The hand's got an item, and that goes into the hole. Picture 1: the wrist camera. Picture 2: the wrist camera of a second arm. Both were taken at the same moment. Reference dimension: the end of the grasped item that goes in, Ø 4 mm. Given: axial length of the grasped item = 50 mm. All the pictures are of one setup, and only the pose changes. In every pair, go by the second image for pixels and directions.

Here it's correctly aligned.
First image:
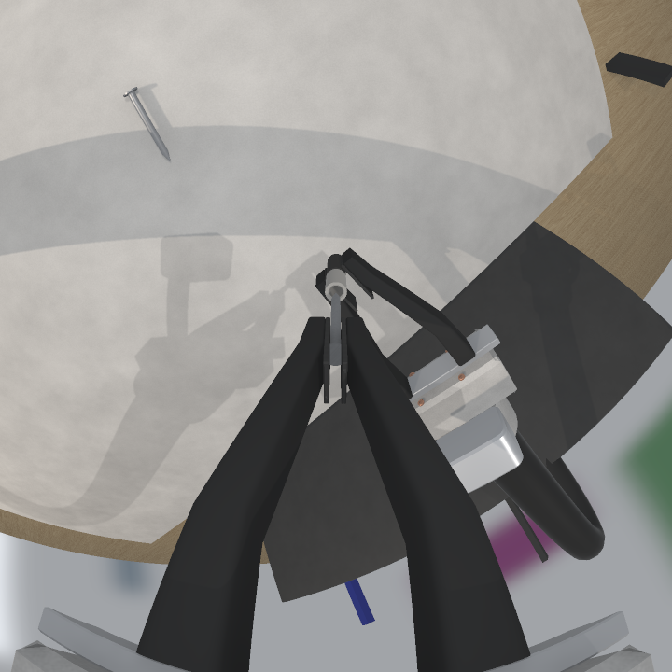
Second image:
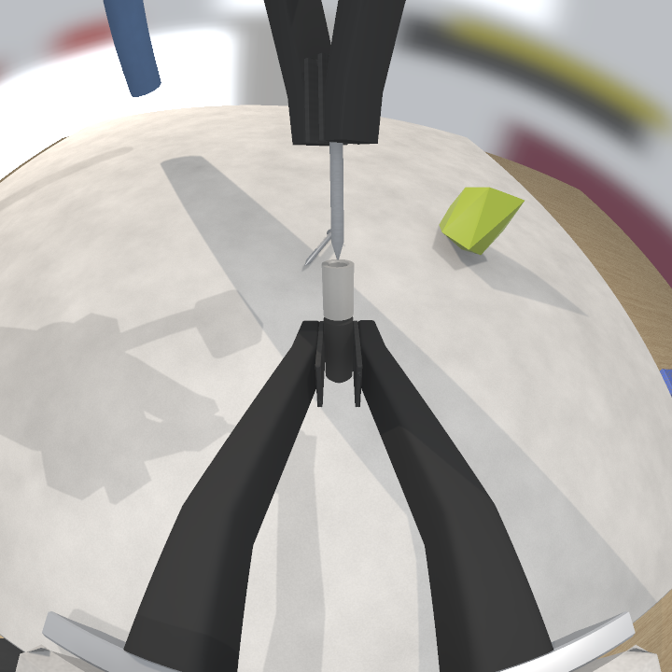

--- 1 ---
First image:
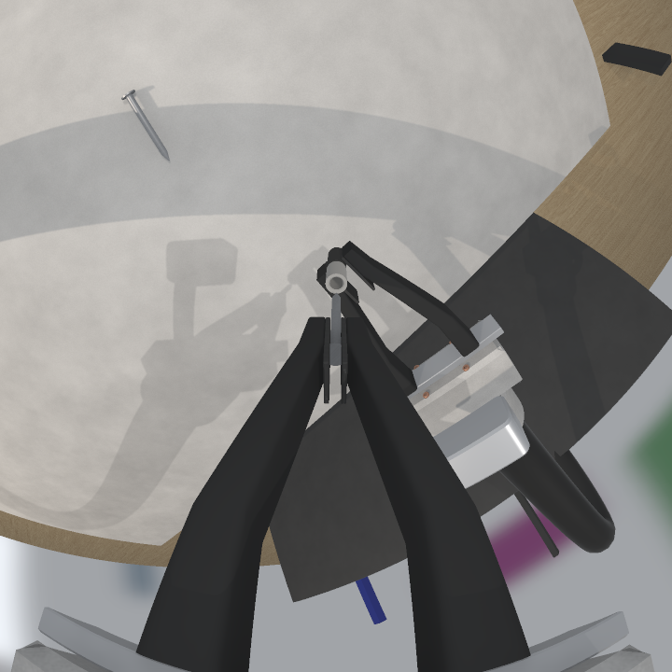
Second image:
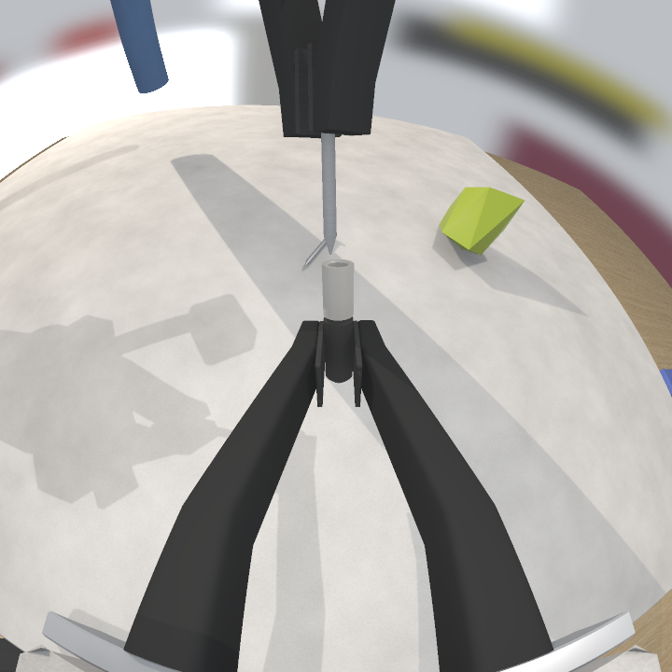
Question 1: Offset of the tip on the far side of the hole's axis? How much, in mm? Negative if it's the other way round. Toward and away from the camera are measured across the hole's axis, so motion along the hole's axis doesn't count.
-2.4
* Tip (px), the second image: (330, 254)
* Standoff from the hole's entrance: 3.8 mm

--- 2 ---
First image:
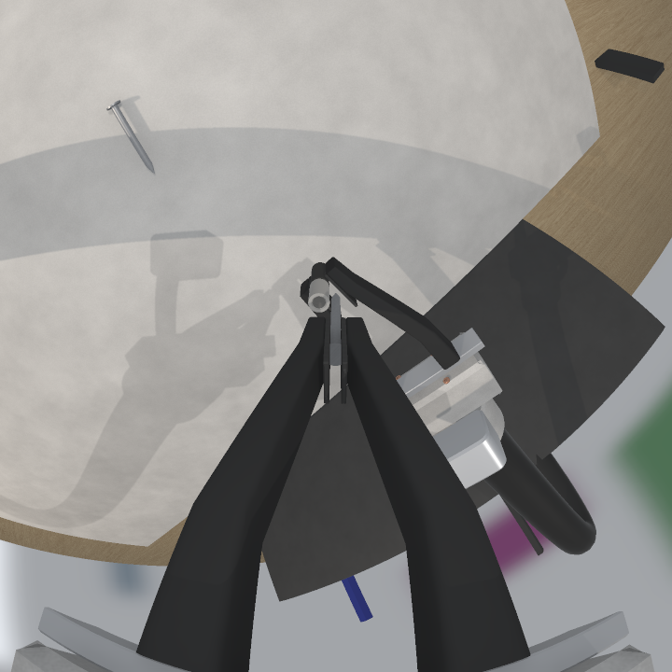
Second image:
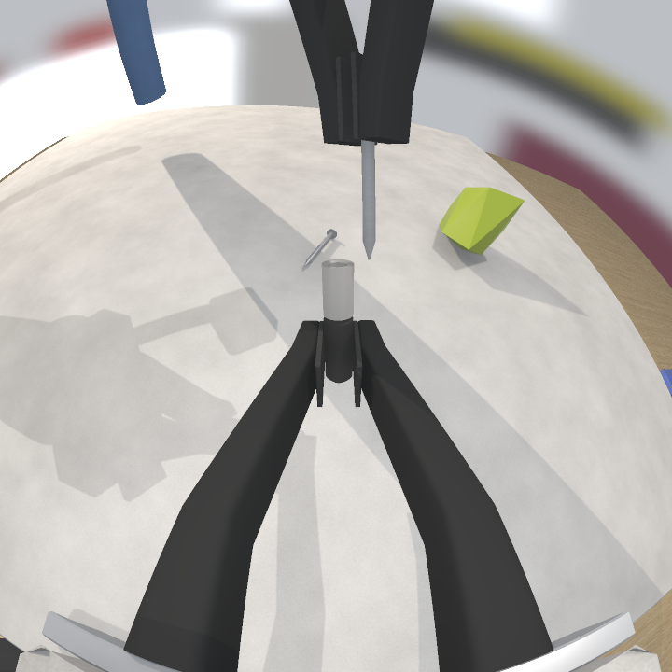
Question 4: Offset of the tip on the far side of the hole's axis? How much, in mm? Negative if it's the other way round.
-0.7
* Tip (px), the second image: (369, 259)
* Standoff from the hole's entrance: 1.7 mm

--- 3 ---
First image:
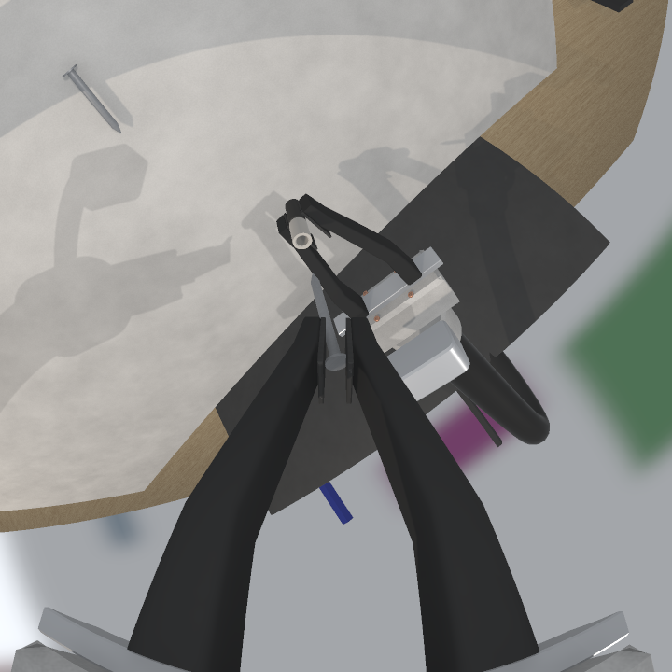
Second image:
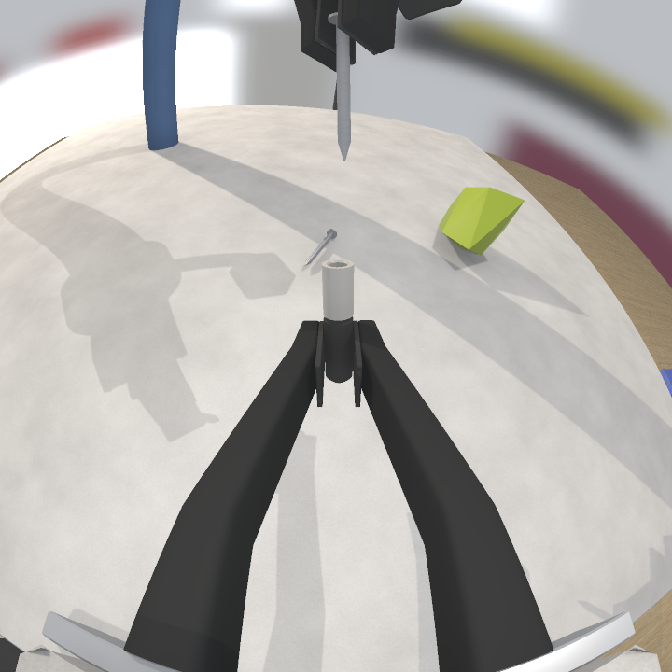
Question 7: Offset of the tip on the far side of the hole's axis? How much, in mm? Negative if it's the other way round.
2.6
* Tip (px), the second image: (344, 160)
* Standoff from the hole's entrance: 33.1 mm
